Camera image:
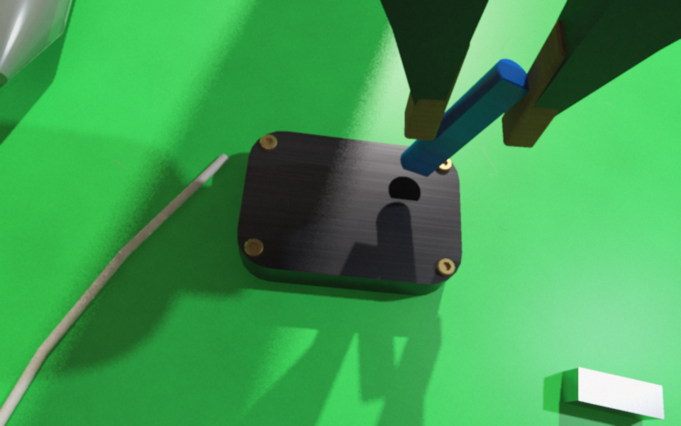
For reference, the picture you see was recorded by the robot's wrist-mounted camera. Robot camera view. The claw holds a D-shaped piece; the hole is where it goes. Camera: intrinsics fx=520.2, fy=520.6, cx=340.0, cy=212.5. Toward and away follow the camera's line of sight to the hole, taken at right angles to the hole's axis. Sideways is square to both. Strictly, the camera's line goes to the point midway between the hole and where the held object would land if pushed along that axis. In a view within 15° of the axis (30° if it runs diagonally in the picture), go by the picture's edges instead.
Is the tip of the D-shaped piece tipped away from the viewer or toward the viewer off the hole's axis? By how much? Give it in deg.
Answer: 14° toward
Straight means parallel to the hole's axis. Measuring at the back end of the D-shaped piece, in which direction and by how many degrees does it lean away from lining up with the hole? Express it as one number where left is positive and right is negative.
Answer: -15°
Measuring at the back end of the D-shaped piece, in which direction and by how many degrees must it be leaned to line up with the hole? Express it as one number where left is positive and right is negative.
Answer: +15°
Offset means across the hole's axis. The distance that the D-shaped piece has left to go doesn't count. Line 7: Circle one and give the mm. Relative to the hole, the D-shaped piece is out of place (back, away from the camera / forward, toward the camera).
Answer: Back, away from the camera, 2 mm
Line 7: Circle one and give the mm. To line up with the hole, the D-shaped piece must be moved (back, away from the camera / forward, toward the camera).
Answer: Forward, toward the camera, 2 mm
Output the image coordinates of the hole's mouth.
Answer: [404, 191]
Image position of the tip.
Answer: [414, 165]
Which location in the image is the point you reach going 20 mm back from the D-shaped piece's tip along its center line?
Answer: [457, 127]
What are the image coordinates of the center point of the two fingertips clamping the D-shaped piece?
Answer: [468, 129]
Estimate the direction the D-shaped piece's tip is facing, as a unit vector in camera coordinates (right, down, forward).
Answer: [-0.46, 0.43, 0.78]
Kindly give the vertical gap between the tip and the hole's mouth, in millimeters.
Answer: 12
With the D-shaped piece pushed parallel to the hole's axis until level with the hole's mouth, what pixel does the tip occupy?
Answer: [404, 184]
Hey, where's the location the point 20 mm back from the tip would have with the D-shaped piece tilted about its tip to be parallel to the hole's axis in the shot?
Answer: [434, 128]
